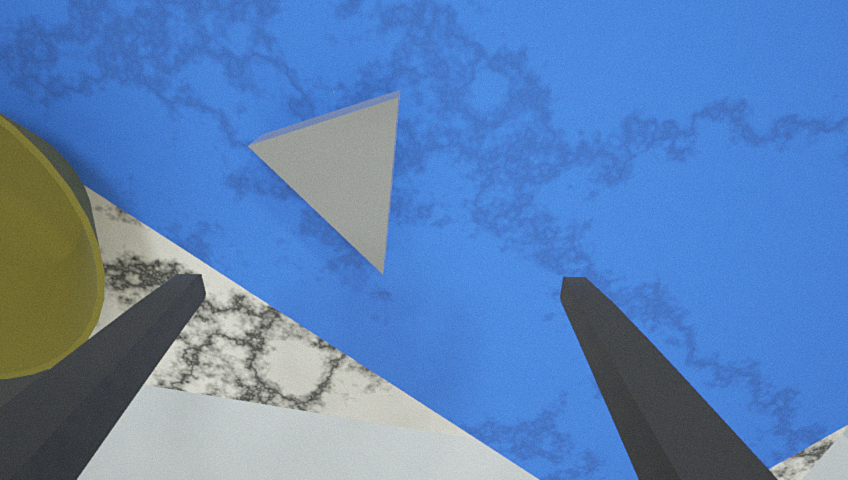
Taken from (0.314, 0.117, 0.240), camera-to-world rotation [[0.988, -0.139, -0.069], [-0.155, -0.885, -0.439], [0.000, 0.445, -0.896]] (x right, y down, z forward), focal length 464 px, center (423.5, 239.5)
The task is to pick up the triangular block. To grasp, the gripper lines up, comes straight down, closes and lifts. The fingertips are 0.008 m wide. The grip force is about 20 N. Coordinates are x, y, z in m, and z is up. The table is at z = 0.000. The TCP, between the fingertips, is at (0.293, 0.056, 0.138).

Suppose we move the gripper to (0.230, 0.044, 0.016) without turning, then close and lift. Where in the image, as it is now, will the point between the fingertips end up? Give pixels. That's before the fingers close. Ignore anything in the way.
(285, 193)

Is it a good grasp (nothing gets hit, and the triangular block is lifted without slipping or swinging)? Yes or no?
No

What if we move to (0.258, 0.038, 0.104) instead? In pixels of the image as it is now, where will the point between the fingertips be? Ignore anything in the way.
(299, 289)

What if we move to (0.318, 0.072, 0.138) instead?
(469, 214)
